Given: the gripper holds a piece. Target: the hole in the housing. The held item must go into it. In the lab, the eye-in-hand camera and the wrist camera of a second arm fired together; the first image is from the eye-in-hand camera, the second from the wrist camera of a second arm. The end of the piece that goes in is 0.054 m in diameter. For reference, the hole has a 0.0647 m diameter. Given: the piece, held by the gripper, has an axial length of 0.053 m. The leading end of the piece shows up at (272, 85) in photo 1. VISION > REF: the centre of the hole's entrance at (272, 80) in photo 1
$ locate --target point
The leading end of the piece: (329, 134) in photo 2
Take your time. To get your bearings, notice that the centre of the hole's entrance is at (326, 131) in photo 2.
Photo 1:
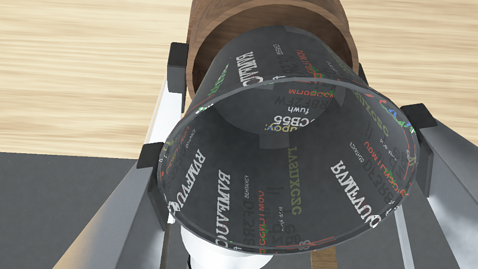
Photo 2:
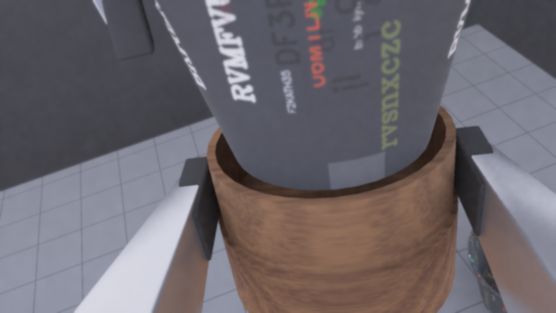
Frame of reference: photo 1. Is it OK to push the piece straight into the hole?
Yes. It's lined up and straight, so guide it straight in.
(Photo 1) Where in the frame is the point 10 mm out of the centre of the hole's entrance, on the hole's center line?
(274, 95)
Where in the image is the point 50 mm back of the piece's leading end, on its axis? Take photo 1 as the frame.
(286, 177)
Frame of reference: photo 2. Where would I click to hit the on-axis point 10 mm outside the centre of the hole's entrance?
(323, 99)
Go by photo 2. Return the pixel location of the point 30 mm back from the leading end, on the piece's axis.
(318, 28)
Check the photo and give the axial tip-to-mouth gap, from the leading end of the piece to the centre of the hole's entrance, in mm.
0.2 mm
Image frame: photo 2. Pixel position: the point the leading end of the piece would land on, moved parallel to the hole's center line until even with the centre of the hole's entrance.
(329, 134)
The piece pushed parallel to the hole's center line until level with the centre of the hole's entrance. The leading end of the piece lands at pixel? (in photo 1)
(272, 85)
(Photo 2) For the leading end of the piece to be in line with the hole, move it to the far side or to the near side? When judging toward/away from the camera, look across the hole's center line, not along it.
far side
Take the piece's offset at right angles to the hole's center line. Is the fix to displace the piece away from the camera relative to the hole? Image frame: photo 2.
Yes
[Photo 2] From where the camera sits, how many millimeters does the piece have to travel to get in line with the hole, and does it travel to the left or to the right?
0.8 mm, to the left
